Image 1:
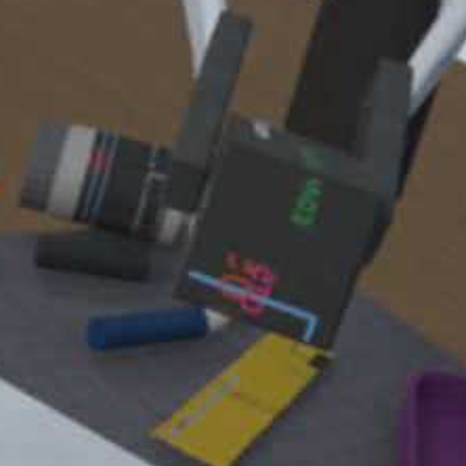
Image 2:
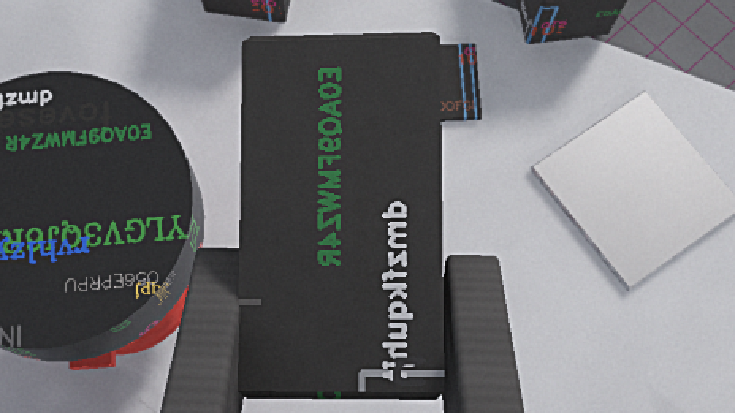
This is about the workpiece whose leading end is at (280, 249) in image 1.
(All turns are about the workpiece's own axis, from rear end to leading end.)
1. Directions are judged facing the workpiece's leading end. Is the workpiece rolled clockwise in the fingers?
Yes
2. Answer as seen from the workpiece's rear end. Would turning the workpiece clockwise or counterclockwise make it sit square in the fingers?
Clockwise
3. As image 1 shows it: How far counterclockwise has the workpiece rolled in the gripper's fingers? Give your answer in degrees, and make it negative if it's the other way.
-4.0
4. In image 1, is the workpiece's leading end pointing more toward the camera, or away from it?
Toward
